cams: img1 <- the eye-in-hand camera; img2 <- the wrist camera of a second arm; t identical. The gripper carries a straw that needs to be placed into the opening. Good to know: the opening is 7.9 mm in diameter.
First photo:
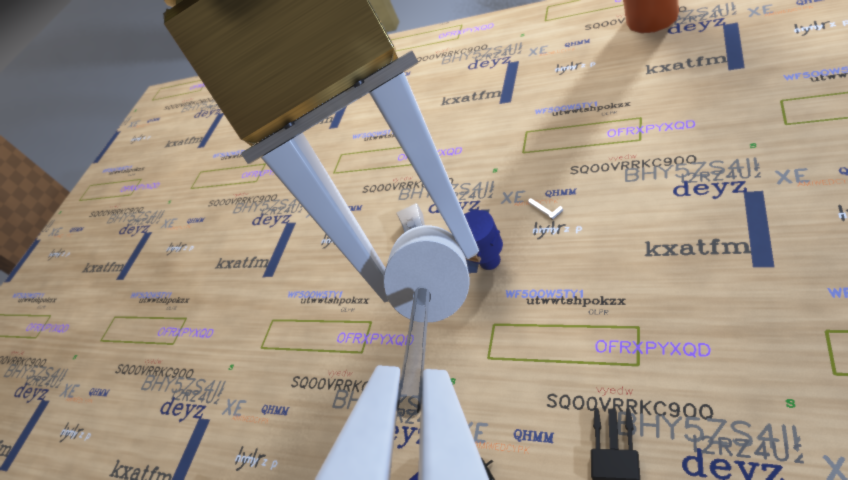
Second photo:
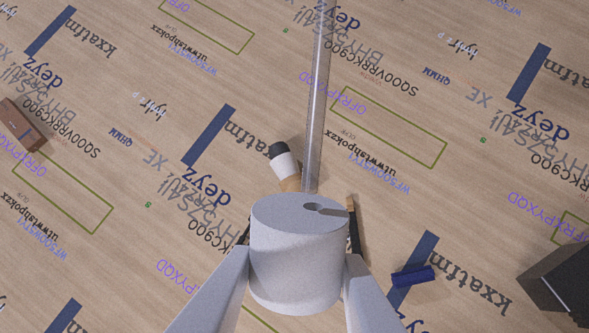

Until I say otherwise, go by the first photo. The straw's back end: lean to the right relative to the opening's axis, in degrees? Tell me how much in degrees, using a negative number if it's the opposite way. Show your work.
Tip at (422, 293)
50 mm back along its center line: (416, 339)
If it were straight, that would be at (418, 339)
The difference has a component of 2.0 px to the left
At about 2.99 px/mm, that's 2.0 / 2.99 = 0.7 mm
Its back end leans asin(0.7 / 50) = 1° that way, so its tip points to the right
So: -1
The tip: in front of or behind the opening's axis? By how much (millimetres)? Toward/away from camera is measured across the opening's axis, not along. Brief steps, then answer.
The first photo: tip at (422, 293), opening at (422, 296)
The second photo: tip at (309, 191), opening at (313, 206)
Let g be the gap along the axis, d the offset away from the first photo's camera, and s the offset to the right in the first photo
s ≈ -0.1 mm
In the first photo it looks -1.2 mm out along the axis: 0.31 g + 0.95 d = -1.2
In the second photo it looks 5.5 mm out along the axis: 0.91 g + 0.35 d + 0.22 s = 5.5
Solving: g = 7.5 mm, d = -3.7 mm
So: 3.7 mm in front
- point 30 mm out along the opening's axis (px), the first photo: (420, 321)
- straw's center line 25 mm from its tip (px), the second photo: (315, 126)
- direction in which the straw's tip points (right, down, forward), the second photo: [-0.07, 0.94, 0.33]
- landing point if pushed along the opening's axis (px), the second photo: (307, 209)
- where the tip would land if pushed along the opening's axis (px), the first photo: (422, 288)
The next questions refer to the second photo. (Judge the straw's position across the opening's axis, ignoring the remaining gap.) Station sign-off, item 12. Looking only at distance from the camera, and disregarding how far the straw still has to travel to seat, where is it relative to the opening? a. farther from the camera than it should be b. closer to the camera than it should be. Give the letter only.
b
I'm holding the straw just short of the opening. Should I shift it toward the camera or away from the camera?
I should shift it away from the camera.
